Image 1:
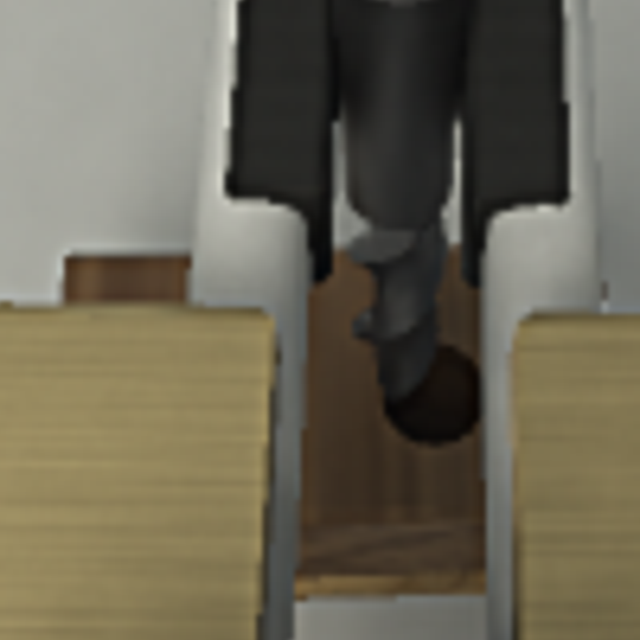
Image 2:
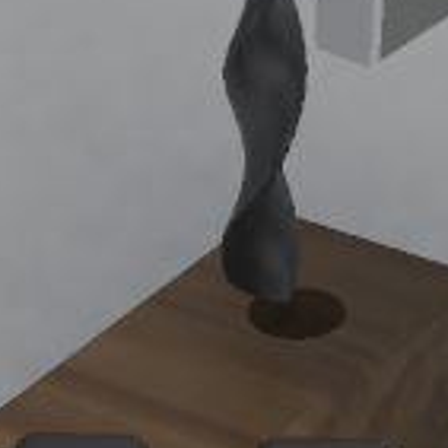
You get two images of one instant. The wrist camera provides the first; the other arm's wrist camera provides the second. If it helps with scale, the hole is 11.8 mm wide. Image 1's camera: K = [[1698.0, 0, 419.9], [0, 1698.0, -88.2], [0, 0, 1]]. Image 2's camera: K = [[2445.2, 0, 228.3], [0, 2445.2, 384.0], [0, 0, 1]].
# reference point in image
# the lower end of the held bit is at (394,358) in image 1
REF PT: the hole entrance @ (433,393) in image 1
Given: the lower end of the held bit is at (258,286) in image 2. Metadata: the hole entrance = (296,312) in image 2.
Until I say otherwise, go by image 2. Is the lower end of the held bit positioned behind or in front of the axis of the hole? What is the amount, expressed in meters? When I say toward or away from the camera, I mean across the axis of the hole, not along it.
0.002 m in front
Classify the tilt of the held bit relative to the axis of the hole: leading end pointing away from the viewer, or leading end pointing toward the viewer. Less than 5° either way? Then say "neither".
neither
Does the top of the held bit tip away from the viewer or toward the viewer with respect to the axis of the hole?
toward
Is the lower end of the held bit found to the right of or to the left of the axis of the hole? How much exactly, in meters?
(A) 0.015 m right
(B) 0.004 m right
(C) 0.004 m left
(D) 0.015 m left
C
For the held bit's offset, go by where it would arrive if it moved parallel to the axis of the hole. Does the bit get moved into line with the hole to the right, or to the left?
right
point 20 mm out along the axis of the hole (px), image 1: (441,330)
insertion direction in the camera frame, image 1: [-0.03, 0.56, 0.83]
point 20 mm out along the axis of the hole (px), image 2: (296,163)
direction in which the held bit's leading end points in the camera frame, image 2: [-0.02, 0.81, 0.59]
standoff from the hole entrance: 0.005 m
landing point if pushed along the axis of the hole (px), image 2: (259,323)
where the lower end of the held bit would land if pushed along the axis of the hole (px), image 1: (393,374)
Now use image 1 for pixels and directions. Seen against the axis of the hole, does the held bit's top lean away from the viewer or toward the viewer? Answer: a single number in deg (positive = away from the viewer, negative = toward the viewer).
-3
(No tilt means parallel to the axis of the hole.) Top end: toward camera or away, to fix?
away
